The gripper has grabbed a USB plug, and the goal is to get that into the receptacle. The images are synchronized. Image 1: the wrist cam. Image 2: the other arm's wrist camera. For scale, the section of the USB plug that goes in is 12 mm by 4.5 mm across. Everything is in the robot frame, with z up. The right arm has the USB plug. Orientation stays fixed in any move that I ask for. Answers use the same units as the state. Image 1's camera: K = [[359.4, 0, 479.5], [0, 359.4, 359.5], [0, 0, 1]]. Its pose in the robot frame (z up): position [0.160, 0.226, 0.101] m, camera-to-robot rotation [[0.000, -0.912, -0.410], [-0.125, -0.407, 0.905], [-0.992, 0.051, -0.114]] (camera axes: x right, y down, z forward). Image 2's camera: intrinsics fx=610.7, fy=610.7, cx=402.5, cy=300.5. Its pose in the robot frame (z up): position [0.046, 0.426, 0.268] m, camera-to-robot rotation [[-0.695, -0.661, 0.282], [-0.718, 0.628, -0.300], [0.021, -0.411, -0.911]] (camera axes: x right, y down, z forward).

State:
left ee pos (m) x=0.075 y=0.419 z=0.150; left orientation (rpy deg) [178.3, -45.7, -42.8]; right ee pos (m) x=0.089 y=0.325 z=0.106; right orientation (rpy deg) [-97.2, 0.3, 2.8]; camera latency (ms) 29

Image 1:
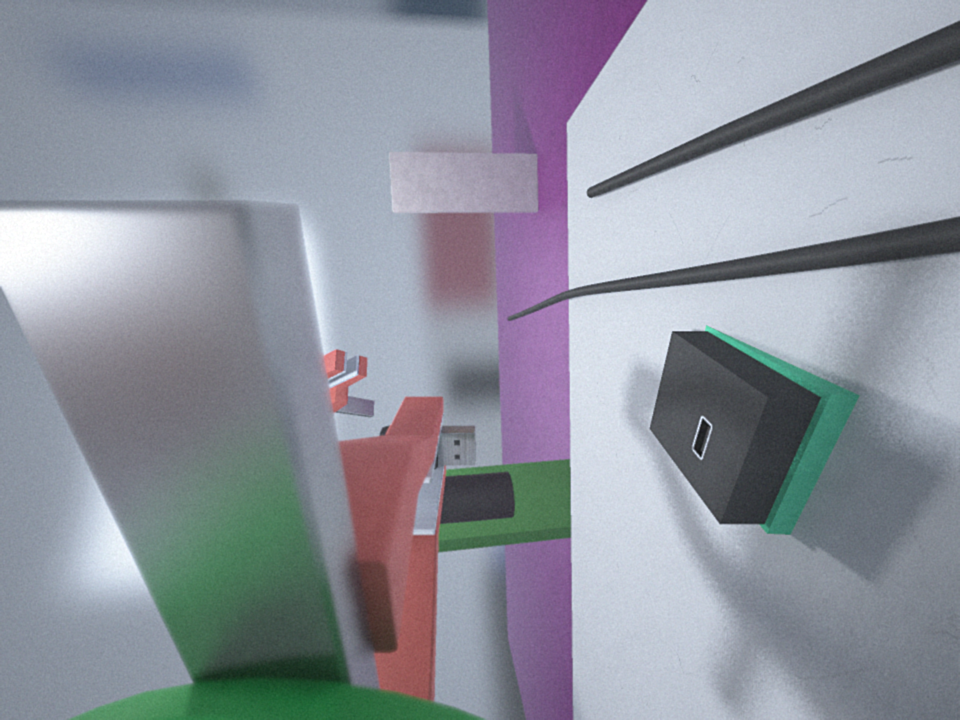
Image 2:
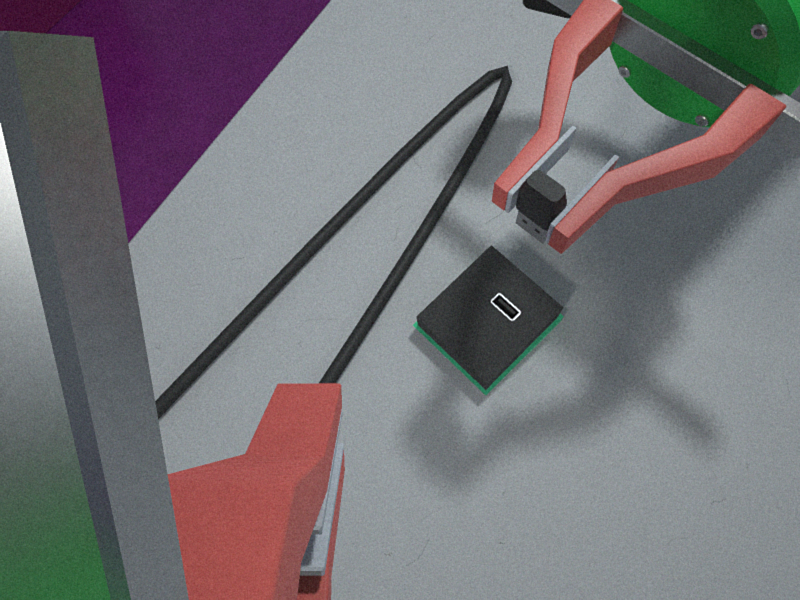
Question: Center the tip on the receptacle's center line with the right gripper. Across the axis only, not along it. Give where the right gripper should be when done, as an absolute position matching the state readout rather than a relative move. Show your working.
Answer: Now at x=0.089 y=0.325 z=0.106
Move by x=0.000 y=0.004 z=-0.001
x: 0.089 + 0.000 = 0.089
y: 0.325 + 0.004 = 0.329
z: 0.106 - 0.001 = 0.105
So: x=0.089 y=0.329 z=0.105
